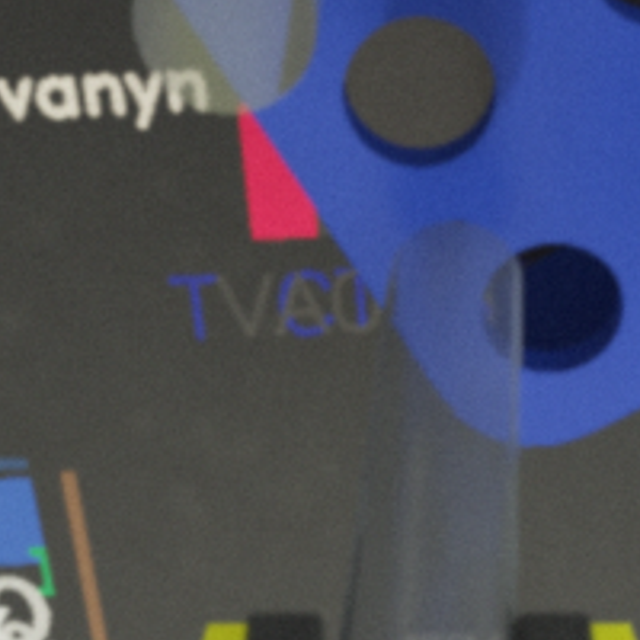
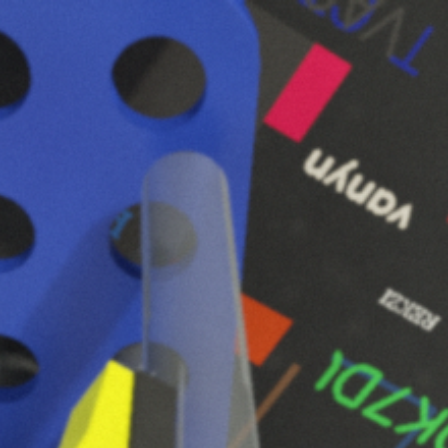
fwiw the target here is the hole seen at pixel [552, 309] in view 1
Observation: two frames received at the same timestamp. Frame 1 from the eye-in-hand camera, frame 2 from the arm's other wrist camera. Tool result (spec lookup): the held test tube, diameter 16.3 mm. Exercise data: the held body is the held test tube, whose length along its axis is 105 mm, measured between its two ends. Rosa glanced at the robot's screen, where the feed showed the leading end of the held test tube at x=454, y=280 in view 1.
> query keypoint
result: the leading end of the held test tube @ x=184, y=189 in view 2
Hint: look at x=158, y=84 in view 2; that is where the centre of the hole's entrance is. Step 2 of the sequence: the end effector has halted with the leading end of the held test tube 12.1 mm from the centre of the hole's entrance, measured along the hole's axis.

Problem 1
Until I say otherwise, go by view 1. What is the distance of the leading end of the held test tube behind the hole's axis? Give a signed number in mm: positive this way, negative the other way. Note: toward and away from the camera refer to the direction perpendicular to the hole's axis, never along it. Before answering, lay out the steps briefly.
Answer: View 1: leading end at x=454, y=280, hole at x=552, y=309
View 2: leading end at x=184, y=189, hole at x=158, y=84
Let g be the gap along the axis, d the offset away from view 1's camera, and s the offset to the right in view 1
s ≈ -11.9 mm
In view 1 it looks -5.0 mm out along the axis: 0.46 g + 0.89 d + 0.04 s = -5.0
In view 2 it looks 18.3 mm out along the axis: 0.36 g - 0.85 d - 0.37 s = 18.3
Solving: g = 12.0 mm, d = -11.3 mm
Final answer: -11.3
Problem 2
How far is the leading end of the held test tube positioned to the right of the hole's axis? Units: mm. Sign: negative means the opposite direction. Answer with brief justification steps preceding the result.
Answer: Leading end at x=454, y=280, hole at x=552, y=309
Gap along the axis ≈ 12.1 mm
Pushed straight in, it lands at x=453, y=237
Its miss has a component of 93.1 px to the left
Scale that way ≈ 7.84 px/mm
Offset = 93.1 / 7.84 = 11.9 mm
Final answer: -11.9
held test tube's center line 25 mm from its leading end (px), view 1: x=447, y=382
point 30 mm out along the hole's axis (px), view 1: x=565, y=427
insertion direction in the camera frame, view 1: [0.00, -0.63, 0.78]
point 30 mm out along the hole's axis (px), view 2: x=153, y=151
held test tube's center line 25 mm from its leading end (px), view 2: x=188, y=256
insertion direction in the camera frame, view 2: [0.00, -0.63, 0.78]
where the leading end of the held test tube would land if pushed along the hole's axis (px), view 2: x=185, y=162
